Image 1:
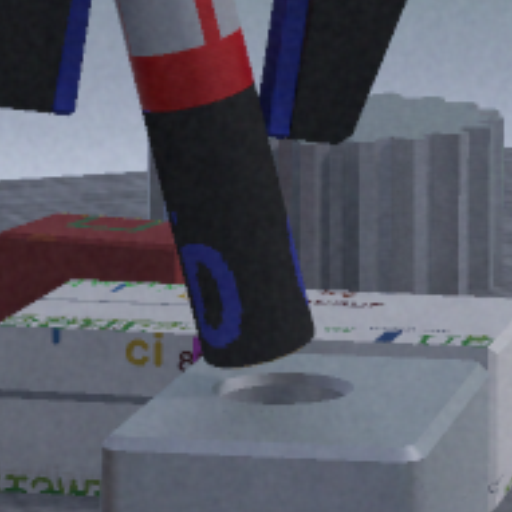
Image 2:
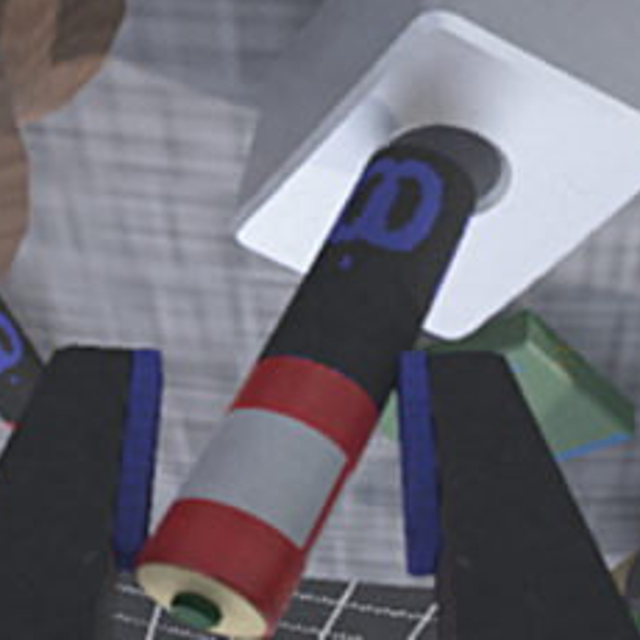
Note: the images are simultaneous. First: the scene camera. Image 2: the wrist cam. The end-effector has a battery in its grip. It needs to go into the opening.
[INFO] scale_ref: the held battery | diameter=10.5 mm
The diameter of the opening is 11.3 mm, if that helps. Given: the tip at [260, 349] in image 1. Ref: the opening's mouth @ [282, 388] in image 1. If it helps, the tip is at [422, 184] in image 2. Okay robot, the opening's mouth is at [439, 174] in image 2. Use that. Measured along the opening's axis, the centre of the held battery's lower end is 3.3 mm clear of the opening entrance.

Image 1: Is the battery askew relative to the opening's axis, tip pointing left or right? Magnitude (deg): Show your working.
Tip at [260, 349]
30 mm back along its center line: [184, 38]
If it were straight, that would be at [261, 25]
The difference has a component of 77.2 px left
At about 11.1 px/mm, that's 77.2 / 11.1 = 7.0 mm
Its rear end leans asin(7.0 / 30) = 13° that way, so its tip points right
Answer: 13° right
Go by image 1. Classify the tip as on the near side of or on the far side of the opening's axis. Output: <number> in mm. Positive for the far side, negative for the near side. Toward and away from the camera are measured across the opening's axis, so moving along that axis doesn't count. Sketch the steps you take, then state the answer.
Image 1: tip at [260, 349], opening at [282, 388]
Image 2: tip at [422, 184], opening at [439, 174]
Let g be the gap along the axis, d the offset away from image 1's camera, and s the offset to the right in image 1
s ≈ -2.0 mm
In image 1 it looks 3.6 mm out along the axis: 0.98 g + 0.22 d = 3.6
In image 2 it looks 1.0 mm out along the axis: 0.72 g - 0.66 d + 0.21 s = 1.0
Solving: g = 3.3 mm, d = 1.5 mm
Answer: 1.5
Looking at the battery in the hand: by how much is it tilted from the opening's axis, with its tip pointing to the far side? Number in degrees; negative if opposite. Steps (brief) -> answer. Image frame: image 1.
If it were straight, the battery would be seen about 78° from end-on
It's seen about 73° from end-on
Its rear end leans 78 - 73 = 5° to the near side, so its tip points to the far side
Answer: 5
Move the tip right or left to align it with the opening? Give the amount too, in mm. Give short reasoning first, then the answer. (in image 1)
Tip at [260, 349], opening at [282, 388]
Gap along the axis ≈ 3.3 mm
Pushed straight in, it lands at [260, 384]
Its miss has a component of 22.2 px left
Scale that way ≈ 10.95 px/mm
Offset = 22.2 / 10.95 = 2.0 mm
Answer: 2.0 mm right
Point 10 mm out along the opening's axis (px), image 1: [283, 280]
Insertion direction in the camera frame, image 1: [-0.01, 1.00, 0.09]
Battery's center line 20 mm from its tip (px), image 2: [336, 353]
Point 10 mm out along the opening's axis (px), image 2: [431, 256]
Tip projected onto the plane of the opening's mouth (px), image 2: [425, 157]
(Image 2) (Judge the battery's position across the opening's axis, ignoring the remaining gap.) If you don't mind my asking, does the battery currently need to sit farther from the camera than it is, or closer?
farther
